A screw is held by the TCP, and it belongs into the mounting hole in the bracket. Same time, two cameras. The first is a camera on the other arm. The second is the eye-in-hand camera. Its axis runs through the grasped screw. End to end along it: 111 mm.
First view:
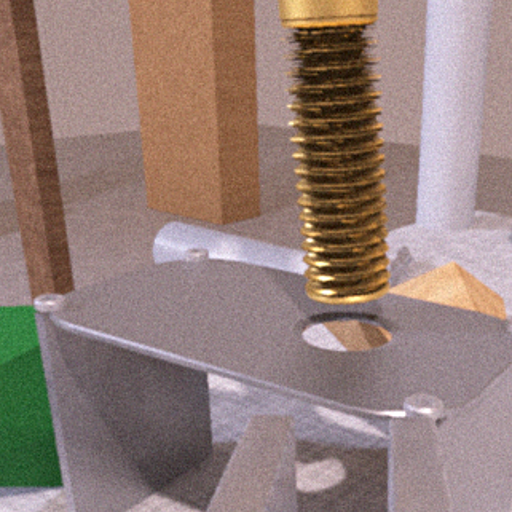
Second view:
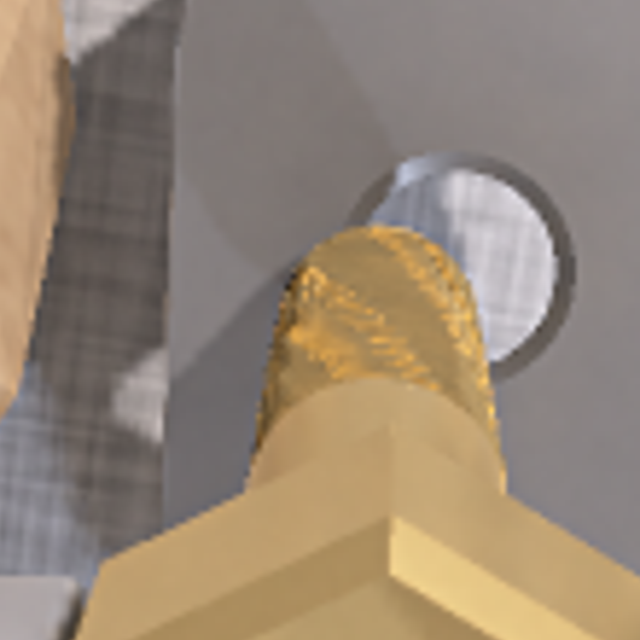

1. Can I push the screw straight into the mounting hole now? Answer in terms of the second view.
Not yet. Tilt the screw's tail end 3° left and 5° toward the top of the picture, pivoting on its tip. Shift the screw 7.5 mm right and 3.8 mm toward the top of the picture. Then push it straight in.
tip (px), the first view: [348, 291]
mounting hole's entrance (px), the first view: [347, 330]
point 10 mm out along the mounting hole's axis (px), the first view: [348, 287]
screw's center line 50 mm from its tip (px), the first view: [331, 52]
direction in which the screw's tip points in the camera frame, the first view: [0.05, 0.89, 0.44]
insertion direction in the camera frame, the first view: [-0.04, 0.90, 0.44]
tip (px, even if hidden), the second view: [378, 320]
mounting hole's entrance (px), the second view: [455, 272]
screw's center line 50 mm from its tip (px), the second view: [376, 479]
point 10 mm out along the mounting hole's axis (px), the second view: [454, 288]
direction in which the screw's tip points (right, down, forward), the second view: [-0.04, -0.33, 0.94]
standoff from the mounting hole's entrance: 6.2 mm
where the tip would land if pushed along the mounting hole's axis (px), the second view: [381, 309]
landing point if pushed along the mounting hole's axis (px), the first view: [348, 316]
